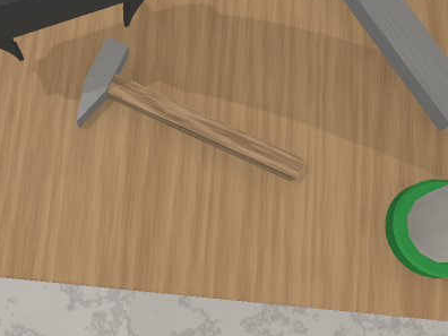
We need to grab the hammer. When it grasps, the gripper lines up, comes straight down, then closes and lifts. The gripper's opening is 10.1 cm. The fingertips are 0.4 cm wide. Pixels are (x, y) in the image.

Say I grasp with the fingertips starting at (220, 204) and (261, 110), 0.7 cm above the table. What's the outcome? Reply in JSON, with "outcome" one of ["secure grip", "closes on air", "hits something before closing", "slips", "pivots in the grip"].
{"outcome": "pivots in the grip"}
